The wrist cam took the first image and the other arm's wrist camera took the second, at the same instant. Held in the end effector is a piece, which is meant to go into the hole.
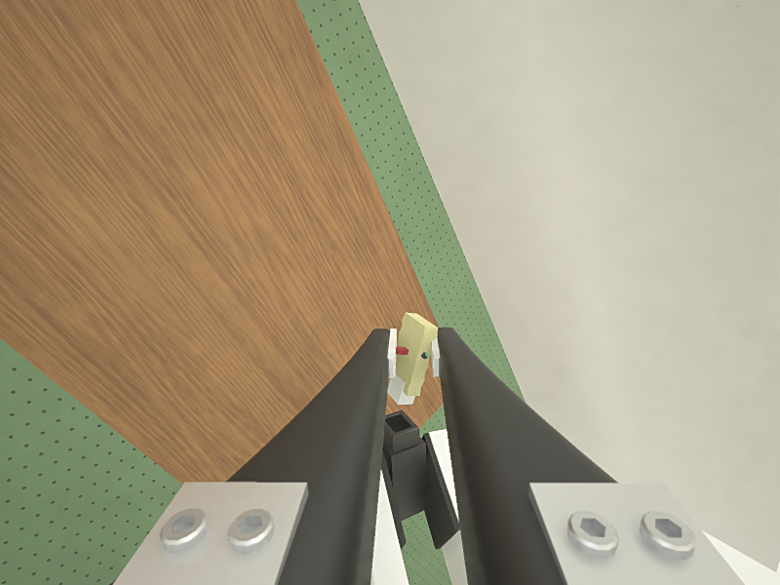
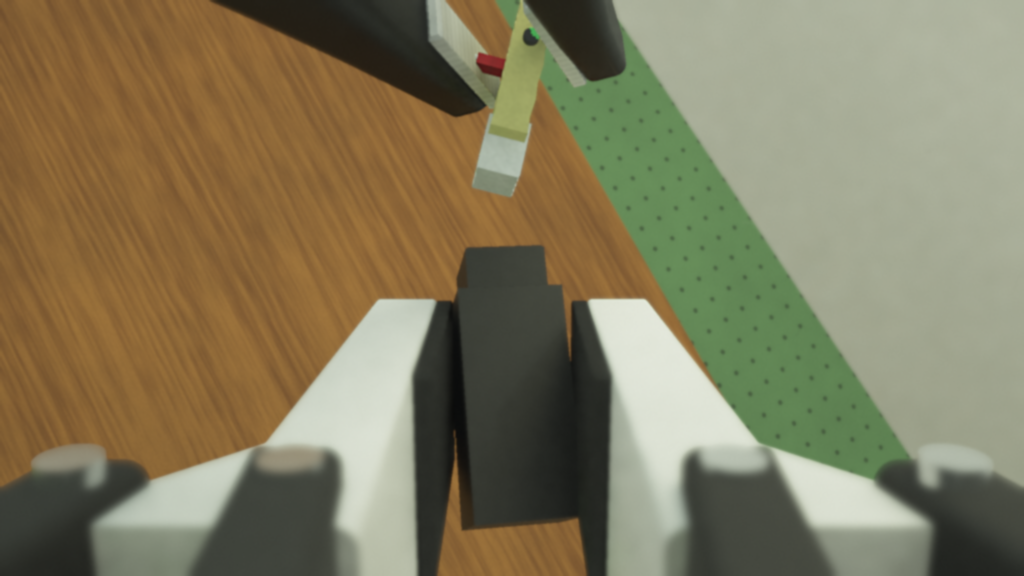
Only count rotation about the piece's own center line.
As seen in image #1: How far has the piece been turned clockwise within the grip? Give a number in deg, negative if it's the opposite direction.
-29.7
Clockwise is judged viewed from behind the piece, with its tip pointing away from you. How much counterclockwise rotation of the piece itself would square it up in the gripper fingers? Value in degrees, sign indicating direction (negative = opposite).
-29.7
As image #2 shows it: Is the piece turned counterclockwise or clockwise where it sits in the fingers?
clockwise
